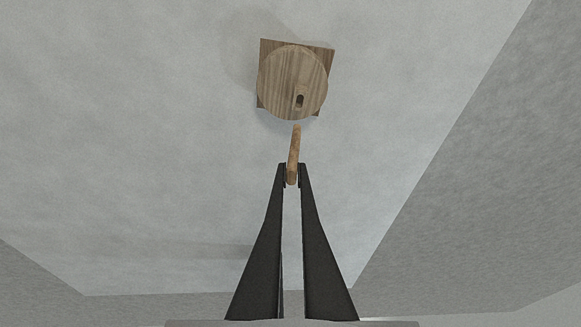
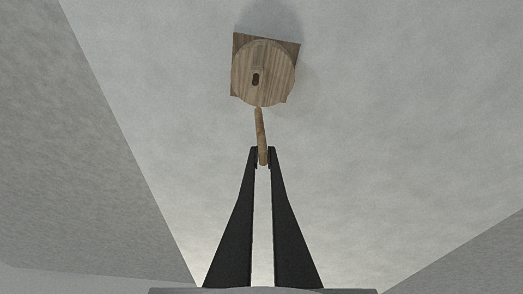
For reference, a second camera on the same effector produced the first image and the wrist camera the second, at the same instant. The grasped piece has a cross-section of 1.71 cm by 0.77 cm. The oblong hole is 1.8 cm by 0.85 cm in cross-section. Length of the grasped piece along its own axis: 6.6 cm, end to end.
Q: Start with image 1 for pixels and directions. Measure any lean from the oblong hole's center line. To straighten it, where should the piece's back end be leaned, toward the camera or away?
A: It should be leaned away from the camera.

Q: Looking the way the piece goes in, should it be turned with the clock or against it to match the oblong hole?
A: With it

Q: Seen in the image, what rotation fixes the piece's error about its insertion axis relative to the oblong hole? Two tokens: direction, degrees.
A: clockwise 9

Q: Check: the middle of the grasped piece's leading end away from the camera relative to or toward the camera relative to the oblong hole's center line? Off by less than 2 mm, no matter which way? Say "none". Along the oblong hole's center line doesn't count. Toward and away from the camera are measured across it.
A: toward

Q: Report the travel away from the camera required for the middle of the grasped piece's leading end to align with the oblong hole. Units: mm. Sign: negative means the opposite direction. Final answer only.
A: 4.7

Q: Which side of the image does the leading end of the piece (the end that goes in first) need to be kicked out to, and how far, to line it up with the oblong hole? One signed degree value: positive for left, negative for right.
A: 4°

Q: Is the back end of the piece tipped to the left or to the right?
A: left
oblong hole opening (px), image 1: (299, 101)
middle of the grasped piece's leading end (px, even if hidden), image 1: (297, 131)
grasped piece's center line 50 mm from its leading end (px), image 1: (292, 164)
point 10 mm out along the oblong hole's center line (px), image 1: (299, 105)
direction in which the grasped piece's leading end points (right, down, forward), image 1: [0.09, -0.63, 0.77]
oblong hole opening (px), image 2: (255, 79)
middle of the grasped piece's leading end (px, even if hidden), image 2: (258, 113)
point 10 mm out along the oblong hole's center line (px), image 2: (255, 83)
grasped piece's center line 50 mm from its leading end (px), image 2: (261, 146)
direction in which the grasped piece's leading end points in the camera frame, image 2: [-0.08, -0.69, 0.72]
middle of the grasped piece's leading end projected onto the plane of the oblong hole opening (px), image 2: (258, 83)
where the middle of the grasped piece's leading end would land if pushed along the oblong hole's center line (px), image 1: (297, 97)

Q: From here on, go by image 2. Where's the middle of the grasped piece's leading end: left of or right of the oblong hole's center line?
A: right

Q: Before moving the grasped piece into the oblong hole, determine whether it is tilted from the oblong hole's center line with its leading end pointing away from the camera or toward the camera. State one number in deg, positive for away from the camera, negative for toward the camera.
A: -2
